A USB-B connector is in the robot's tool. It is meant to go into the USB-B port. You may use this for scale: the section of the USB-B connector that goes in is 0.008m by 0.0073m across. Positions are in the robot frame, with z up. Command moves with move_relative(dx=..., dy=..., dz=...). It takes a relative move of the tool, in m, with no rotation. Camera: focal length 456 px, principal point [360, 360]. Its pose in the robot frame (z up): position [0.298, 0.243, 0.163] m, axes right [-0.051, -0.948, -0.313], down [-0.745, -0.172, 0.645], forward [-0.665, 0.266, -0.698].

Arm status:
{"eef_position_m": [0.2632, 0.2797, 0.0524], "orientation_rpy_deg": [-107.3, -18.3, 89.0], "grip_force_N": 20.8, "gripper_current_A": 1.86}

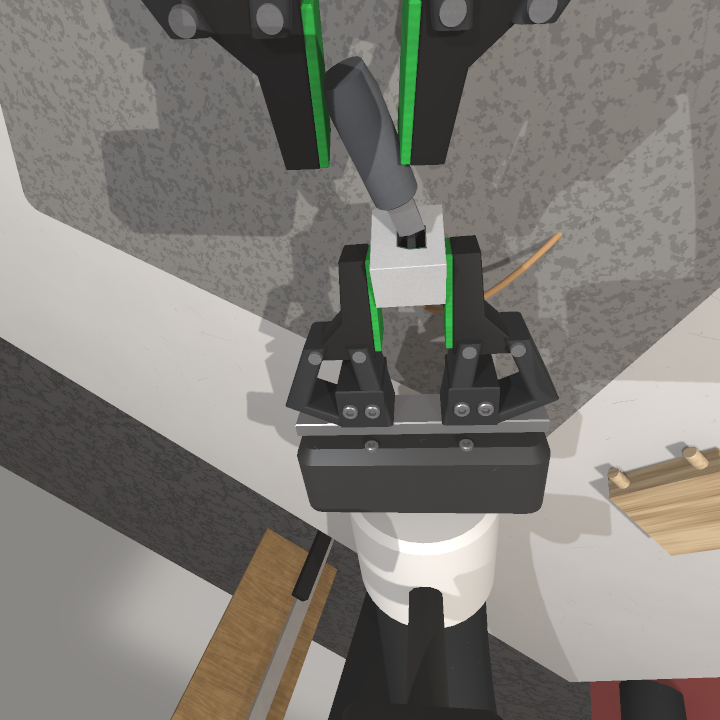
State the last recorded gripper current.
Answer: 1.86 A
